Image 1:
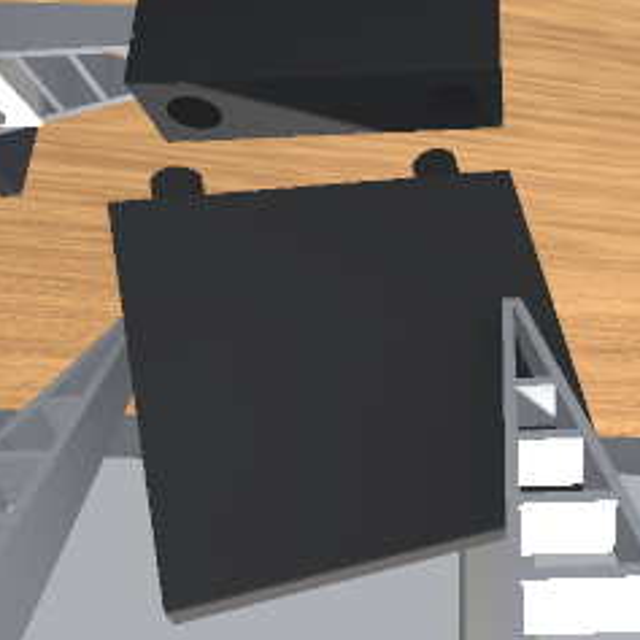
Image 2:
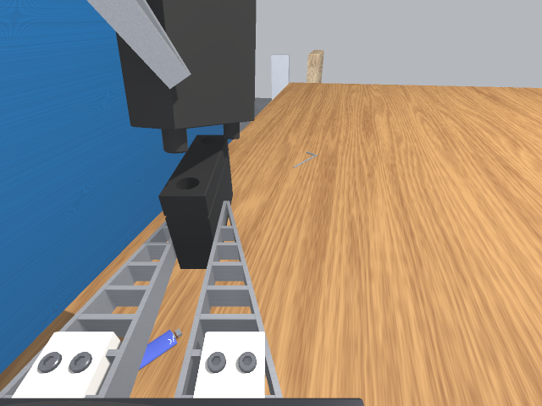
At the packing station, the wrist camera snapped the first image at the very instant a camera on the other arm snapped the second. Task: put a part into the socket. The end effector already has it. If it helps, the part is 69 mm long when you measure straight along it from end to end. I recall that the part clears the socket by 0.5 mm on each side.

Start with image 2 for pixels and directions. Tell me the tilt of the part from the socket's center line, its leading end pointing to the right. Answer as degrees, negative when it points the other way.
-6
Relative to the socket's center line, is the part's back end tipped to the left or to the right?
right
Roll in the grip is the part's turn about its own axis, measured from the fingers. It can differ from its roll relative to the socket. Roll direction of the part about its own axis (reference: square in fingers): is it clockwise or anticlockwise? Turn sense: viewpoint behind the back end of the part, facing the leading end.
clockwise
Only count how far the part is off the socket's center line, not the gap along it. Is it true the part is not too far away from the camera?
Yes
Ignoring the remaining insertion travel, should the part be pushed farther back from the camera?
Yes.
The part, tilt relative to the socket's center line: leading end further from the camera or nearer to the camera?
nearer
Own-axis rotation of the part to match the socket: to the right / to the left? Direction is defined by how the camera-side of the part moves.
right
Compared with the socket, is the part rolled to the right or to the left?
left
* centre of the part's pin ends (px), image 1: [311, 168]
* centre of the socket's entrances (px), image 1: [323, 107]
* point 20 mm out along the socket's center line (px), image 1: [317, 209]
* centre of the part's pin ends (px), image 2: [208, 143]
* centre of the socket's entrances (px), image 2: [199, 158]
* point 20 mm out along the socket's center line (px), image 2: [192, 113]
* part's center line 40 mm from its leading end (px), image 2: [203, 32]
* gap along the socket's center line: 8 mm
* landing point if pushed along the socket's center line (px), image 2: [211, 161]
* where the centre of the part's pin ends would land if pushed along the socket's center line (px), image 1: [314, 128]
